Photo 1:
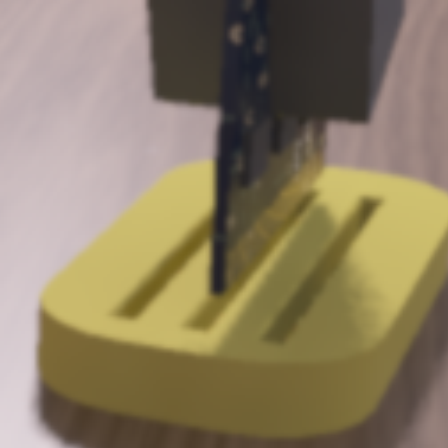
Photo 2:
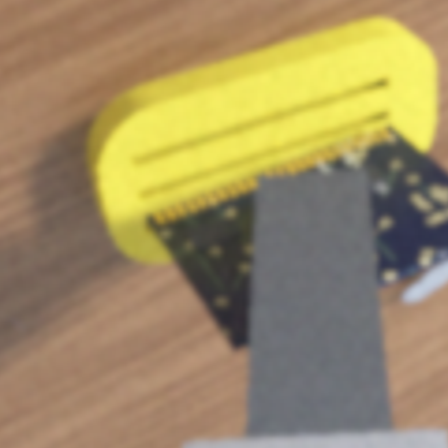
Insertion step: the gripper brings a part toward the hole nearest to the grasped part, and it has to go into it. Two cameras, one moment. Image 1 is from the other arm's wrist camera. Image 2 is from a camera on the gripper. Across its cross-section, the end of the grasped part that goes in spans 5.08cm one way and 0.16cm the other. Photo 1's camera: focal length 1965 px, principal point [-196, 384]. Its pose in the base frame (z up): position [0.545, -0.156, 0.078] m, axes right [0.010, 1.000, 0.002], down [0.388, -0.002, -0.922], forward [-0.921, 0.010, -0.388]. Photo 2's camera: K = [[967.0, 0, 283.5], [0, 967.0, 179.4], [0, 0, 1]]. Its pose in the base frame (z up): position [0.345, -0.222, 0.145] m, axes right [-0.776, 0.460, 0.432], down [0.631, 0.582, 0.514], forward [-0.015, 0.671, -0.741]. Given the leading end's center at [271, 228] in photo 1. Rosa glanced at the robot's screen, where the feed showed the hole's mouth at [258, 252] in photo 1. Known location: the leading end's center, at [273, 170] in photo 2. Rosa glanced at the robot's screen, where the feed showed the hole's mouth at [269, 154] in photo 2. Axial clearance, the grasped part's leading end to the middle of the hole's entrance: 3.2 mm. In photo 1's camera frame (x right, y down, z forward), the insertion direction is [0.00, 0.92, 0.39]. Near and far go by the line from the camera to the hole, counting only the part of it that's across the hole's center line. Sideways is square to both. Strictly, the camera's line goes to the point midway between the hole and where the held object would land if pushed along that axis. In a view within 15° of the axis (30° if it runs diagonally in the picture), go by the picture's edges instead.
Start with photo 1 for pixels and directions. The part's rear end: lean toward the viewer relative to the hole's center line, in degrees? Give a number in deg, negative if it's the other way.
-1.7
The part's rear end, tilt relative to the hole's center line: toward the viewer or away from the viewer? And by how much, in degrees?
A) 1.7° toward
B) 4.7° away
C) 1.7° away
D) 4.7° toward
C
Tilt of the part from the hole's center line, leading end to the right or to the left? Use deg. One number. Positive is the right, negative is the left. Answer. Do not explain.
1.3
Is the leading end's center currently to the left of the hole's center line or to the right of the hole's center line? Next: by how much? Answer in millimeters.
right, 1.1 mm
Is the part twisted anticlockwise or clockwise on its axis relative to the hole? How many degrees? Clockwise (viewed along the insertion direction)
anticlockwise, 1.2°
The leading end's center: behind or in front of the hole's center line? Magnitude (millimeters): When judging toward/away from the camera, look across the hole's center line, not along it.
in front, 1.0 mm
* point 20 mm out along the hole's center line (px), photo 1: [276, 72]
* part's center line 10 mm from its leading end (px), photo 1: [278, 137]
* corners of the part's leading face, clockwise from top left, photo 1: [309, 172], [323, 174], [224, 295], [208, 293]
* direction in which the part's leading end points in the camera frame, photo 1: [0.01, 0.93, 0.36]
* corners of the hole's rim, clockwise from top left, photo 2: [138, 192], [388, 110], [388, 120], [140, 202]
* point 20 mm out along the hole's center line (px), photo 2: [318, 212]
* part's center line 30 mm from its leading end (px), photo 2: [355, 258]
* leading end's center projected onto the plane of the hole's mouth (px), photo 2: [266, 161]
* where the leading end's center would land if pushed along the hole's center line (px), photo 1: [268, 256]
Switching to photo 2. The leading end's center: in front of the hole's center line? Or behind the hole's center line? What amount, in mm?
behind, 0.8 mm
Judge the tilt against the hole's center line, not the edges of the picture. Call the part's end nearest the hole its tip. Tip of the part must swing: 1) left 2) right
2
